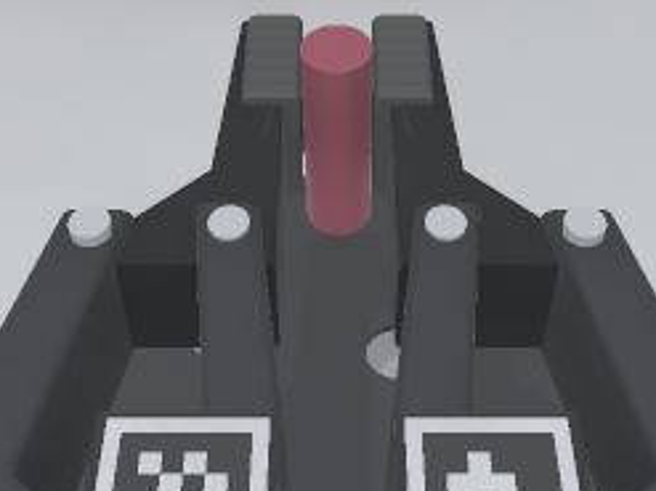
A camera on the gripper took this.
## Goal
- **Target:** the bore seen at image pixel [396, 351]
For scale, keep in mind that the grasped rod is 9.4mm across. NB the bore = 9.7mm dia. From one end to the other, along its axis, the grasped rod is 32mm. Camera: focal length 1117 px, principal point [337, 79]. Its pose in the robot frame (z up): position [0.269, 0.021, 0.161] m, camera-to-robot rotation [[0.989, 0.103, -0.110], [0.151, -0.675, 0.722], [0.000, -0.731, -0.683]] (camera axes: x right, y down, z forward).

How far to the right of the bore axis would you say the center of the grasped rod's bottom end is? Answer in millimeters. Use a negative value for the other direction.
-9
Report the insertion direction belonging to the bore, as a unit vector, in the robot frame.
[0.00, 0.00, -1.00]
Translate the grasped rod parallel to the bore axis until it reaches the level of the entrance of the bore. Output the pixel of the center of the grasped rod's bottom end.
[338, 302]
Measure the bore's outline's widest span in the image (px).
62
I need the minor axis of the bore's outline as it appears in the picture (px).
53
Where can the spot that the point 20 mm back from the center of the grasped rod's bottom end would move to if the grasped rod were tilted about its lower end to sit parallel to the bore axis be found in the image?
[339, 114]
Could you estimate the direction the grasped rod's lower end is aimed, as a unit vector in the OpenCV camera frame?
[0.01, 0.73, 0.68]
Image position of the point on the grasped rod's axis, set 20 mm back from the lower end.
[337, 114]
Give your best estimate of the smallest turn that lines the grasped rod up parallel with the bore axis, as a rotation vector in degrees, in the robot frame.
[0, 1, 0]
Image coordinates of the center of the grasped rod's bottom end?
[339, 210]
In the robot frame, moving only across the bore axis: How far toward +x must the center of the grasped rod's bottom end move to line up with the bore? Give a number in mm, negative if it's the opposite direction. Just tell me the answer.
10
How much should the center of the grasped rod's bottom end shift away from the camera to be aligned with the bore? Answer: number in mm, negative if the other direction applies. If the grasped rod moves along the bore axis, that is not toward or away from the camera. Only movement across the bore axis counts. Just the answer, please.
-9
